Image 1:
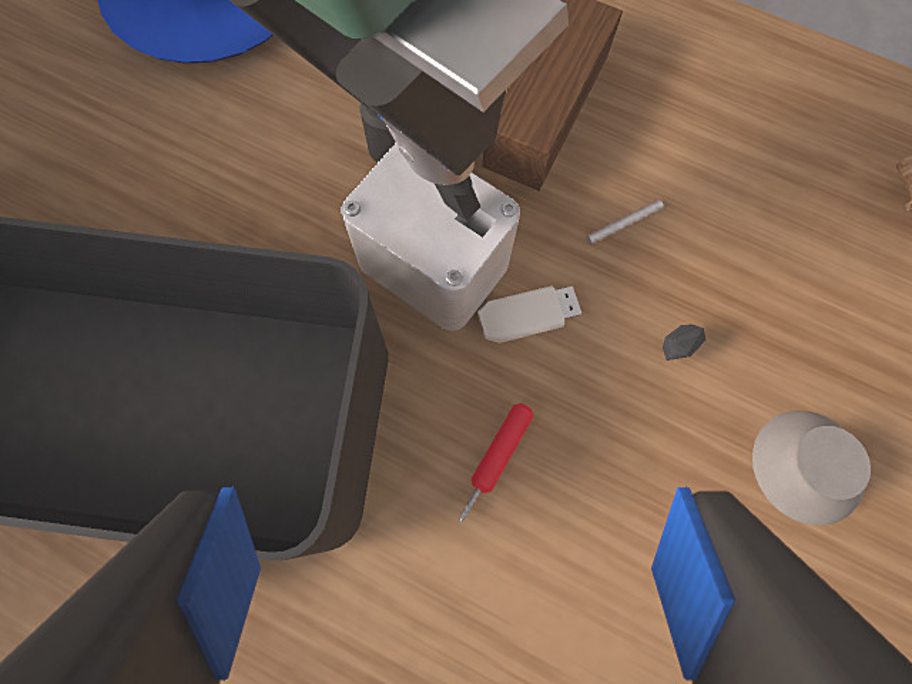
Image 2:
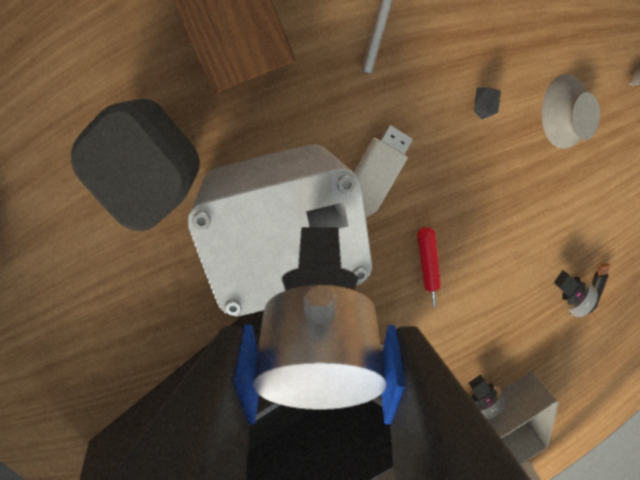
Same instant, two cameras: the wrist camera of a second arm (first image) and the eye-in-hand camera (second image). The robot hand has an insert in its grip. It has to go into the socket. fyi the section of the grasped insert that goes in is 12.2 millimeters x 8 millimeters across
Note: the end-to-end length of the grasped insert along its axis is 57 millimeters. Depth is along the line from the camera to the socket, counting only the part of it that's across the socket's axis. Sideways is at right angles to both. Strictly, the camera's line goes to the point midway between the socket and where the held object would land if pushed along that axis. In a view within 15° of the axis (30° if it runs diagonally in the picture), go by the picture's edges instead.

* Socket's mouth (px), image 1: (475, 219)
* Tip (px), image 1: (463, 206)
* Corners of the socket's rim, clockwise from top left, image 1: (468, 201), (496, 220), (482, 237), (454, 219)
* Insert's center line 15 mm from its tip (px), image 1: (453, 185)
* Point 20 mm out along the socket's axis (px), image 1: (477, 192)
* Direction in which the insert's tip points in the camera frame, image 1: [0.25, 0.30, 0.92]
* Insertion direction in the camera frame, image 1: [-0.01, 0.30, 0.96]
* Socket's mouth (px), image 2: (327, 219)
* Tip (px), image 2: (319, 236)
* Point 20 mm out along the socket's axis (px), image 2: (341, 243)
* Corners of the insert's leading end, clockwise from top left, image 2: (302, 227), (337, 227), (336, 245), (302, 245)
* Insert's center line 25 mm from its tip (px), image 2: (319, 288)
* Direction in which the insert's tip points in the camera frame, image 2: [0.00, -0.58, 0.81]
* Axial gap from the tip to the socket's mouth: 8.0 mm
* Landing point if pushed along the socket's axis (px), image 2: (315, 227)
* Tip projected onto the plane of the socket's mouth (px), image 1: (462, 216)
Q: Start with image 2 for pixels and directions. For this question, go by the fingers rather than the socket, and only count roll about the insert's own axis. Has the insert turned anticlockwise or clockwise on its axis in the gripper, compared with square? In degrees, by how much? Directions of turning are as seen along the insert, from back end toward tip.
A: 0 degrees
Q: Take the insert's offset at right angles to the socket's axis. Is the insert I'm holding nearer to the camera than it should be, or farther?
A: It's farther than it should be.
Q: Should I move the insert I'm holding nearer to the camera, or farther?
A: I should move it nearer.
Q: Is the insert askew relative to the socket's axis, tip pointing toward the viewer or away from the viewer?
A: Toward
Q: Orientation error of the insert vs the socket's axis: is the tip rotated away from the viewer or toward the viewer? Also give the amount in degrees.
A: 5 degrees toward
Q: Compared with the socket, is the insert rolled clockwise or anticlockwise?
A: Clockwise
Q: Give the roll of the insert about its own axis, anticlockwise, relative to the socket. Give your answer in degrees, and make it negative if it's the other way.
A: -9
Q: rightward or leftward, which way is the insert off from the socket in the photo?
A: leftward
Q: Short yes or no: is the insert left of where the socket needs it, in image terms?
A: Yes
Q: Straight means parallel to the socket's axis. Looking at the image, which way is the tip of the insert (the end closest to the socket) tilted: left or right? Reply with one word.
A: right
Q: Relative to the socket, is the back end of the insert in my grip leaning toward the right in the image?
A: No
